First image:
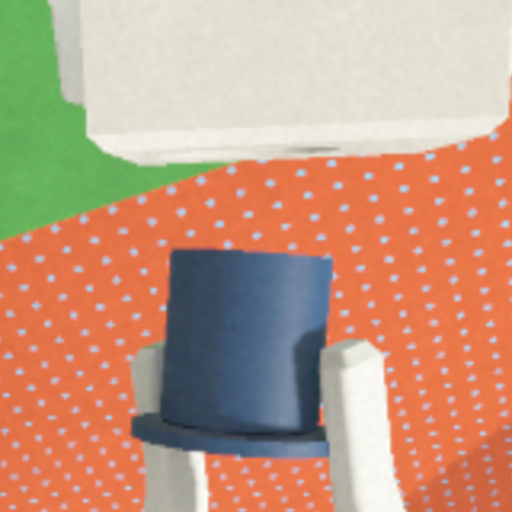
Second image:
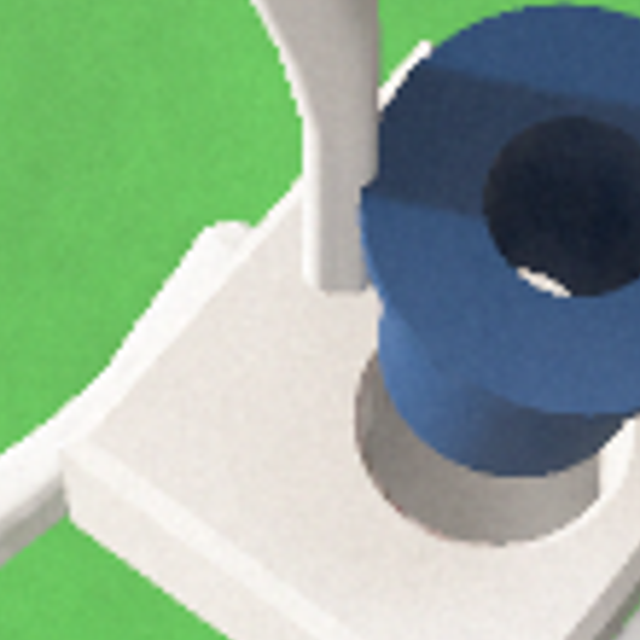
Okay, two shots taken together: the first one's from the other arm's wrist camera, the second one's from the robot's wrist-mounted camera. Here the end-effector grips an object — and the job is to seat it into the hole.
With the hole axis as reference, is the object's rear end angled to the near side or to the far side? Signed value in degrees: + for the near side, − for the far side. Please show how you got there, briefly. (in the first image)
If it were straight, the object would be seen about 93° from end-on
It's seen about 88° from end-on
Its rear end leans 93 - 88 = 5° to the near side, so its leading end points to the far side
Answer: 5
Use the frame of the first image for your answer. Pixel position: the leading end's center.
(251, 253)
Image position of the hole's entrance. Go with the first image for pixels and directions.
(249, 153)
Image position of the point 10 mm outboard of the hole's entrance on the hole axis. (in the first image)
(251, 233)
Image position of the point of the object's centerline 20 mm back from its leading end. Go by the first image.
(239, 406)
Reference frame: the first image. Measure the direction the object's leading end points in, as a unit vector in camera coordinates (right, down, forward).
[0.07, -0.99, -0.15]
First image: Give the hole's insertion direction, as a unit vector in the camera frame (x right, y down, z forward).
[-0.04, -0.98, -0.21]
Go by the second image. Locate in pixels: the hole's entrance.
(494, 420)
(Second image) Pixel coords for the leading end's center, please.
(513, 346)
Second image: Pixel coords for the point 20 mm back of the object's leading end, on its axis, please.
(564, 235)
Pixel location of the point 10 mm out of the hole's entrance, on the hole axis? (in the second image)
(509, 363)
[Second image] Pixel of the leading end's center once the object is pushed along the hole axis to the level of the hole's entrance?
(493, 420)
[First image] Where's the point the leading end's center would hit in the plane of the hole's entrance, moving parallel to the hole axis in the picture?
(249, 153)
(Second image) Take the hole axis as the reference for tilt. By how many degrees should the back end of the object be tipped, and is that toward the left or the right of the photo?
4°, toward the left.
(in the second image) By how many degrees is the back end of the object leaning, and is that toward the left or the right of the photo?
4°, toward the right.
